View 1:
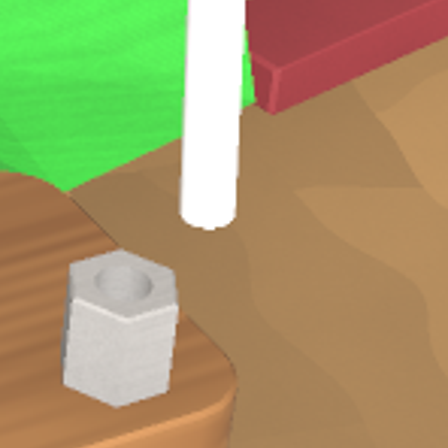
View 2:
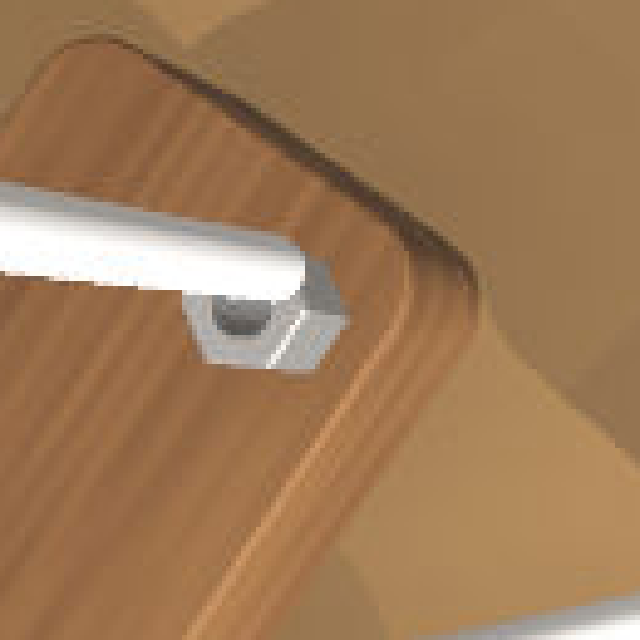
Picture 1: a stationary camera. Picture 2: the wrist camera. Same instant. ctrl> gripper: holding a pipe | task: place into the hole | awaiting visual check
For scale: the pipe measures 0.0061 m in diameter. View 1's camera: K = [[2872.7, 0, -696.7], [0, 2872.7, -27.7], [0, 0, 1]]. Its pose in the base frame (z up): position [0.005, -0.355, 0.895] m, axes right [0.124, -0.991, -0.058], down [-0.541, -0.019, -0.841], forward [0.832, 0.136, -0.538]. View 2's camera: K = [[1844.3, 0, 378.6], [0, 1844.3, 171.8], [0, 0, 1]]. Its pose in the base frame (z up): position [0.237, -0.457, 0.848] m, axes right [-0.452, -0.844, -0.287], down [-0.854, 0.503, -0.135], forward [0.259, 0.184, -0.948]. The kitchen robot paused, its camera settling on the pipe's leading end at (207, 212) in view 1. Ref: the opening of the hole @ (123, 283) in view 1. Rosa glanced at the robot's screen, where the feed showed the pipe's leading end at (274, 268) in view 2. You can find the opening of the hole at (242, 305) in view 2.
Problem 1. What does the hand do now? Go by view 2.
Swing the pipe's rear end 2° up in the image and 4° towards the camera, pivoting on its tip. Move the pipe 4.1 mm down in the image and 7.1 mm away from the camera. Then guide it straight in.
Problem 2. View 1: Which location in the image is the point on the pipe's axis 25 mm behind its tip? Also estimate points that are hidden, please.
(215, 29)
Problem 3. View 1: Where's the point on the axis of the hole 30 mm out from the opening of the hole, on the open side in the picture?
(149, 73)
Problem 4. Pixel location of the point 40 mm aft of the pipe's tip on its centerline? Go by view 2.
(49, 234)
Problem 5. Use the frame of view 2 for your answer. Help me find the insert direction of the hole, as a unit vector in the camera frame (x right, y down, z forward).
[0.29, 0.14, 0.95]
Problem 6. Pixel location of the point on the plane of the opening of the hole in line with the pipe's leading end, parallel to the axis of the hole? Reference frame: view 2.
(316, 279)
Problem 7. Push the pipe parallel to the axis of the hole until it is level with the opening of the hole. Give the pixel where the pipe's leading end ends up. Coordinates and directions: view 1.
(195, 294)
